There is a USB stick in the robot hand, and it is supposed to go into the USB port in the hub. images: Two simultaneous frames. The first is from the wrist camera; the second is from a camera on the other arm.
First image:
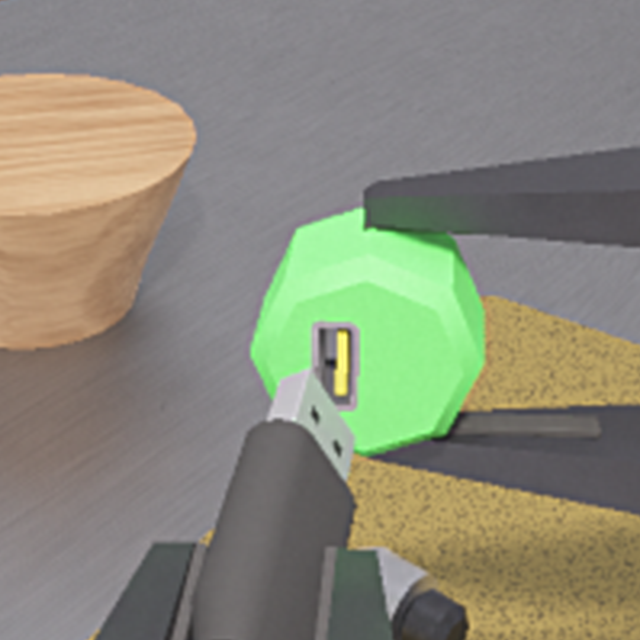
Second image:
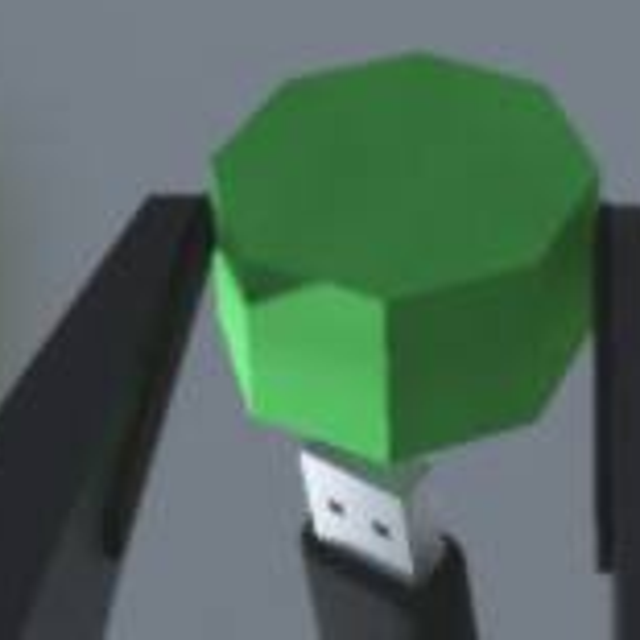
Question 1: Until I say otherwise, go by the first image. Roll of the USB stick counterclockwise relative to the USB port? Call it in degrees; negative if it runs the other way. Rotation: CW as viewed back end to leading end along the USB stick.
+30.3
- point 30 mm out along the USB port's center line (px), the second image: (418, 560)
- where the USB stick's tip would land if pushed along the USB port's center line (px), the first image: (332, 336)
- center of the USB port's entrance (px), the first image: (334, 366)
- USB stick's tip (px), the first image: (318, 408)
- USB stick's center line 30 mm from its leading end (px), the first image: (270, 584)
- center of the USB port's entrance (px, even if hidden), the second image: (412, 306)
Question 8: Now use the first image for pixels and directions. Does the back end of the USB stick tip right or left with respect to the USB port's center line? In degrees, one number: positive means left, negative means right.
+3.0
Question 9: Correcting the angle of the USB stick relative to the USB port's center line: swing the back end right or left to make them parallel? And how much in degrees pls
right, 3.0°
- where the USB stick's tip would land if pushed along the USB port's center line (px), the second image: (359, 302)
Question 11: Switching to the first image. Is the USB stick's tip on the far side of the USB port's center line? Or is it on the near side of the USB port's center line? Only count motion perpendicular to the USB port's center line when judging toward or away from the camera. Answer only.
near side
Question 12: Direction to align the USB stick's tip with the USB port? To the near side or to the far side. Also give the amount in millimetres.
far side, 4.7 mm
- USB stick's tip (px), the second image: (364, 456)
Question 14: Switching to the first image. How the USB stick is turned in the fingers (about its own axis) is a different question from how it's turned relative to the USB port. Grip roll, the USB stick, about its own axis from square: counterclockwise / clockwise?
counterclockwise
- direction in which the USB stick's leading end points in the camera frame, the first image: [0.13, -0.45, 0.88]
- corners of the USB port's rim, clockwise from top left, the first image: (317, 326), (352, 328), (351, 405), (317, 403)
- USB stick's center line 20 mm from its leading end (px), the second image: (391, 604)
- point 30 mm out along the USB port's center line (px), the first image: (310, 500)
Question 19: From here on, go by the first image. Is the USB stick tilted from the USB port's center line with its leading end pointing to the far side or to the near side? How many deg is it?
near side, 6.0°
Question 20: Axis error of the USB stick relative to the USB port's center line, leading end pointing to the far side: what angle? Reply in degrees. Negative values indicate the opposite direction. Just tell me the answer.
-6.0
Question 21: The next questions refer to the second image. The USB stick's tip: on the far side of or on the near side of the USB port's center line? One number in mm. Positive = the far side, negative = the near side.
+1.0
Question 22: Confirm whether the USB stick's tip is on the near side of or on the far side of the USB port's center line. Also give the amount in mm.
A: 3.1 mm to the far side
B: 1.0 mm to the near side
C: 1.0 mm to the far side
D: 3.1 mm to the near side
C
